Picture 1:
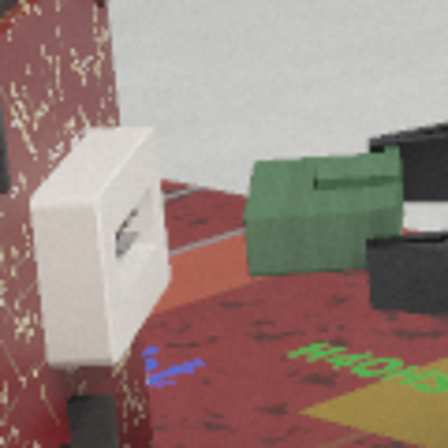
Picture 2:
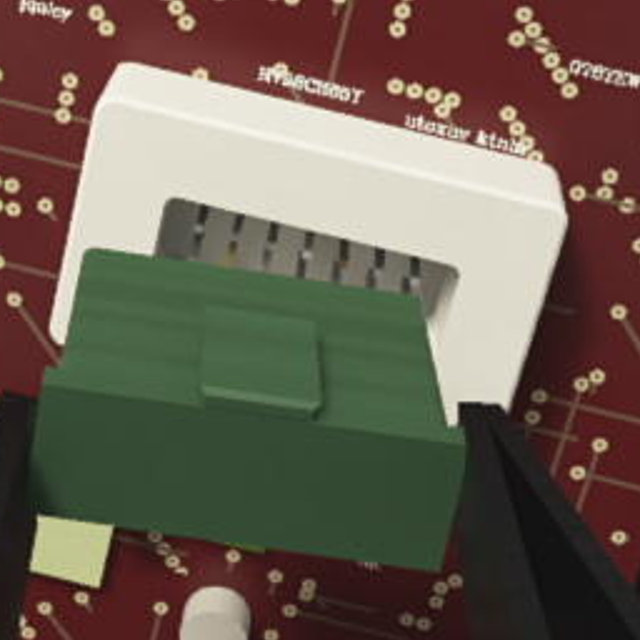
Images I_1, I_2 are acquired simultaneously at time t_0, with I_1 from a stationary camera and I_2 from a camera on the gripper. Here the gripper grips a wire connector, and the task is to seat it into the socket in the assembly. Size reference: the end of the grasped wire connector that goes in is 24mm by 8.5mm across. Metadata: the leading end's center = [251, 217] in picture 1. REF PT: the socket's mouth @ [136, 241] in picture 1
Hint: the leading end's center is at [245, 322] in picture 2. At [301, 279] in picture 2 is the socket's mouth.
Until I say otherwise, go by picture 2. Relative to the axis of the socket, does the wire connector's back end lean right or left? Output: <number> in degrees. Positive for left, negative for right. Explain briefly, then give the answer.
Leading end at [245, 322]
10 mm back along its center line: [245, 397]
If it were straight, that would be at [230, 392]
The difference has a component of 15.0 px right
At about 15.43 px/mm, that's 15.0 / 15.43 = 1.0 mm
Its back end leans asin(1.0 / 10) = 6° that way, so its leading end points left
Final answer: -6
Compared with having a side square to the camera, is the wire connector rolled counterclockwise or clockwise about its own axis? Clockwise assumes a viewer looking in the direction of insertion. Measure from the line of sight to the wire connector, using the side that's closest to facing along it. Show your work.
Across its leading end, its midline runs from [76, 297] to [412, 347]
Square to the camera, that would run from [74, 322] to [415, 322]
So it's rolled about 9° clockwise
Final answer: Clockwise
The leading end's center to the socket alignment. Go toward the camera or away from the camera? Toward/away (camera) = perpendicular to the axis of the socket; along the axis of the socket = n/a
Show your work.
Picture 2: leading end at [245, 322], socket at [301, 279]
Picture 1: leading end at [251, 217], socket at [136, 241]
Let g be the gap along the axis, d the offset away from picture 2's camera, and s the offset to the right in picture 2
s ≈ -3.6 mm
In picture 2 it looks 3.6 mm out along the axis: 0.43 g + 0.9 d + 0.03 s = 3.6
In picture 1 it looks 15.0 mm out along the axis: 0.98 g + 0.07 d + 0.2 s = 15.0
Solving: g = 16.3 mm, d = -3.7 mm
Final answer: Away
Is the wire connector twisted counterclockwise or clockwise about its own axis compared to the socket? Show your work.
Across its leading end, its midline runs from [76, 297] to [412, 347]
Matched to the socket, that would run from [77, 289] to [409, 355]
So it's rolled about 3° counterclockwise
Final answer: Counterclockwise
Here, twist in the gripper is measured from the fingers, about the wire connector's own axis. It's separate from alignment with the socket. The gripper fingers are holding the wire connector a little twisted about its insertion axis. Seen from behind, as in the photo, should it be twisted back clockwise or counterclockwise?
Counterclockwise
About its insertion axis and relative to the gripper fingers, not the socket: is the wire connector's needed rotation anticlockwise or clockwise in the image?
anticlockwise
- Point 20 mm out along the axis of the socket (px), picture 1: [285, 234]
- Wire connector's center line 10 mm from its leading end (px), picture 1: [328, 212]
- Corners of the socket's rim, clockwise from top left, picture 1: [150, 185], [156, 247], [121, 300], [114, 234]
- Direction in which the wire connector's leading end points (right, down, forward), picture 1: [-0.99, 0.07, 0.08]
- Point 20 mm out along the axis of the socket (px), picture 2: [283, 403]
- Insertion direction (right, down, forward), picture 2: [0.09, -0.31, 0.94]
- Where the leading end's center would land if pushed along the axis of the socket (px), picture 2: [264, 229]
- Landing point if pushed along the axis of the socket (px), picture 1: [127, 223]
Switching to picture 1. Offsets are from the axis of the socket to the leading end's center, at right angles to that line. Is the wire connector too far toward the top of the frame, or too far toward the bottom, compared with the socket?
Too far toward the top
